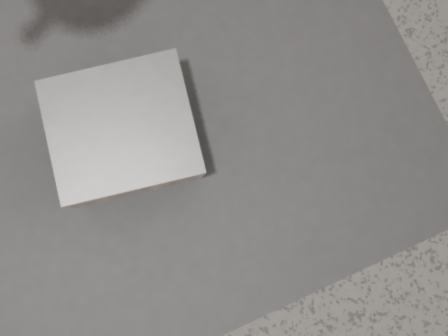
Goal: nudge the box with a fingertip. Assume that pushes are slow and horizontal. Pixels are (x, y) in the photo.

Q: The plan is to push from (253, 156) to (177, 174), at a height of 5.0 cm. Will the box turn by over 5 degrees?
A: Yes
